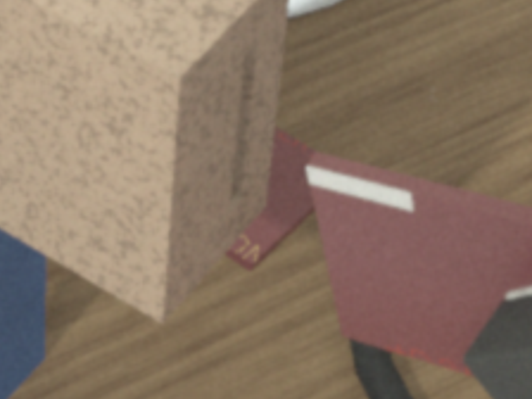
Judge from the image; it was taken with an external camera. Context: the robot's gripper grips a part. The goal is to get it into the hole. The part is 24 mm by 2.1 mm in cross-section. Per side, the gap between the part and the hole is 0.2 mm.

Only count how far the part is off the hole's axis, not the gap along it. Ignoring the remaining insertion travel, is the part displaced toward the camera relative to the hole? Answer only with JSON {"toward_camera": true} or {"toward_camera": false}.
{"toward_camera": true}
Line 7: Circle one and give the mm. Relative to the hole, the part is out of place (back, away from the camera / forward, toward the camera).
Forward, toward the camera, 3 mm
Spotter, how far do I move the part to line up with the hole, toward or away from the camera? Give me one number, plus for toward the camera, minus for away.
-3 mm
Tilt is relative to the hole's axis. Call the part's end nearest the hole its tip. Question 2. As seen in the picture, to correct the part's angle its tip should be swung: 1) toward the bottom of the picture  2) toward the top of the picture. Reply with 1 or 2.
2
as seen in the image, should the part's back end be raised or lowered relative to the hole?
it should be lowered.
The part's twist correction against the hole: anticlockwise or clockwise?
The twist correction is clockwise.
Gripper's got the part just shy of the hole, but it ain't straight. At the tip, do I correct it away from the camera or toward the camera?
Toward
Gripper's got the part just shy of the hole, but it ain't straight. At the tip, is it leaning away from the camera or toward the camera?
Away
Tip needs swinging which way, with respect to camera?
Toward the camera.
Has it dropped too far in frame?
Yes
